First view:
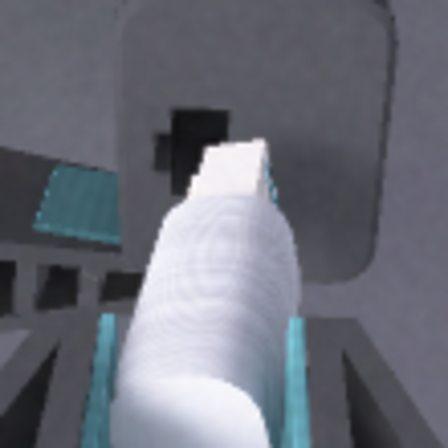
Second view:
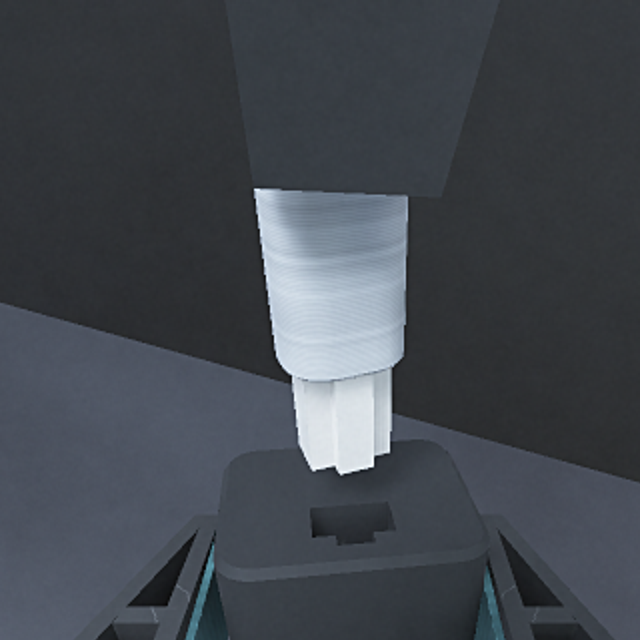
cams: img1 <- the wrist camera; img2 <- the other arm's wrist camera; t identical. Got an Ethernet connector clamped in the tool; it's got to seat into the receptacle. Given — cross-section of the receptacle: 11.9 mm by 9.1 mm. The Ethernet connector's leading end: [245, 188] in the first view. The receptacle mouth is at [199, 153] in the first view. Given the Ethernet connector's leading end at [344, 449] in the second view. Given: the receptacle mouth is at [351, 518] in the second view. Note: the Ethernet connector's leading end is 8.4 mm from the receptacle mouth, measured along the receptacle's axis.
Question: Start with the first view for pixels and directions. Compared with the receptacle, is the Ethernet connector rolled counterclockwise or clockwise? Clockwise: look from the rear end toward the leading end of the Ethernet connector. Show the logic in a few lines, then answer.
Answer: Across its leading end, its midline runs from [208, 192] to [284, 183]
Matched to the receptacle, that would run from [207, 185] to [284, 191]
So it's rolled about 13° counterclockwise
Final answer: Counterclockwise
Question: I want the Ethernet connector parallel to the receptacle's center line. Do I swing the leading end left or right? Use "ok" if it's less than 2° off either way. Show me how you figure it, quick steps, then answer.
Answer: Leading end at [245, 188]
30 mm back along its center line: [213, 343]
If it were straight, that would be at [244, 352]
The difference has a component of 31.9 px left
At about 10.85 px/mm, that's 31.9 / 10.85 = 2.9 mm
Its rear end leans asin(2.9 / 30) = 6° that way, so its leading end points right
Final answer: Left
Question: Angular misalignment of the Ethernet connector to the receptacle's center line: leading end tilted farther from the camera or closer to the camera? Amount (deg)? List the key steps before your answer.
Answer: If it were straight, the Ethernet connector would be seen about 30° from end-on
It's seen about 29° from end-on
Its rear end leans 30 - 29 = 1° closer to the camera, so its leading end points farther from the camera
Final answer: Farther, 1°
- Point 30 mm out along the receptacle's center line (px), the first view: [188, 300]
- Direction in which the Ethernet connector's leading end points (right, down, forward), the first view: [0.08, -0.55, 0.83]
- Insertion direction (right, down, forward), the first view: [-0.02, -0.57, 0.82]
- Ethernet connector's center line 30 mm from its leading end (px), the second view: [333, 228]
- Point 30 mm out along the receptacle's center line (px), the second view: [347, 311]
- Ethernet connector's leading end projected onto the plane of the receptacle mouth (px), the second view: [345, 497]
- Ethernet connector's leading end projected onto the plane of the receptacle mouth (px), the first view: [246, 152]
